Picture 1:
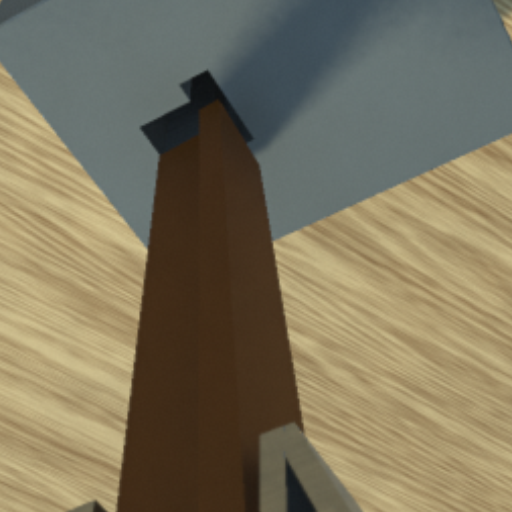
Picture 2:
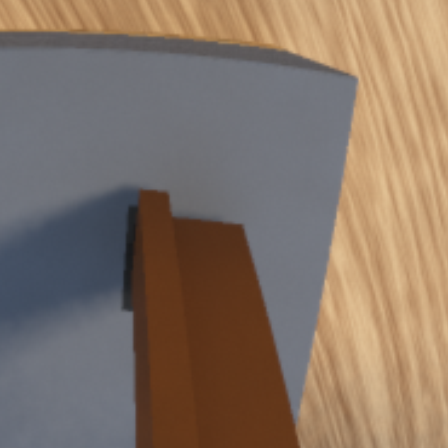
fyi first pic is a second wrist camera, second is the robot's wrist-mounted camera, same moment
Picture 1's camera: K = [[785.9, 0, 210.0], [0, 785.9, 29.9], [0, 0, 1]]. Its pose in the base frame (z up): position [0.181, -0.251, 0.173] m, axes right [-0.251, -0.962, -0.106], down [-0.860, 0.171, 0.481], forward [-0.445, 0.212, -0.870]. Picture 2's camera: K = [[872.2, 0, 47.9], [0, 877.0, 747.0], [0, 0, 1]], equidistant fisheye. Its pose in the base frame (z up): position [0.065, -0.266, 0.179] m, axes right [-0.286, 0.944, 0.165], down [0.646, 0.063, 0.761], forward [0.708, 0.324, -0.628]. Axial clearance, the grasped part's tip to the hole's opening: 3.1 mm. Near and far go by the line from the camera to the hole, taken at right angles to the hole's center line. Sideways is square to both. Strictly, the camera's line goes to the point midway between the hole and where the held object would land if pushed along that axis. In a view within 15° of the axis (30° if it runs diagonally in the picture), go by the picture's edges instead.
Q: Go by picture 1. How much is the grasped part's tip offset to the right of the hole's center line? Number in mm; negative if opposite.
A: +3
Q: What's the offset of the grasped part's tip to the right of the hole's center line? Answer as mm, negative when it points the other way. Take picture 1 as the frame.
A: +3
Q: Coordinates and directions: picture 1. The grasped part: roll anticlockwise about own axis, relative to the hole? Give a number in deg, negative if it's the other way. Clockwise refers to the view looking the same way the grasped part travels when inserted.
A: 0
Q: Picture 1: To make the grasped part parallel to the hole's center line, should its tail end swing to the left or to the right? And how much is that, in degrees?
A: 0°
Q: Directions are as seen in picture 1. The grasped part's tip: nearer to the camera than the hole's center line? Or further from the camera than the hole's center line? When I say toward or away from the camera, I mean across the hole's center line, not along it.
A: Further
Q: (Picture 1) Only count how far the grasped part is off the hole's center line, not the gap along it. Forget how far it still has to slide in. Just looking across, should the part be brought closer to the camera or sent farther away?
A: closer
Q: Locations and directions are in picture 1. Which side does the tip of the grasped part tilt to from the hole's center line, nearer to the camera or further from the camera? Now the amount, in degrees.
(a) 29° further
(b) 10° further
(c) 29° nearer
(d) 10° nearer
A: b
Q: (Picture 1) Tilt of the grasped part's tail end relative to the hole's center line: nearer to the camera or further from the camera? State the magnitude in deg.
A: Nearer, 10°
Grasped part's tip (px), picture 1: (203, 151)
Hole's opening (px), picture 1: (191, 125)
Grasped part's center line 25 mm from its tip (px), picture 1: (204, 214)
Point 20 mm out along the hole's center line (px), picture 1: (188, 187)
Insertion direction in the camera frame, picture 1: [0.00, -0.43, 0.90]
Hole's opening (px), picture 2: (182, 261)
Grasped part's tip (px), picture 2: (187, 239)
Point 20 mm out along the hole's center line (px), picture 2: (206, 306)
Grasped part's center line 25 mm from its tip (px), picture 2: (199, 318)
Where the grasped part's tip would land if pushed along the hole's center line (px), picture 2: (184, 234)
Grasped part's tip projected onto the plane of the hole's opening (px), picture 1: (204, 142)
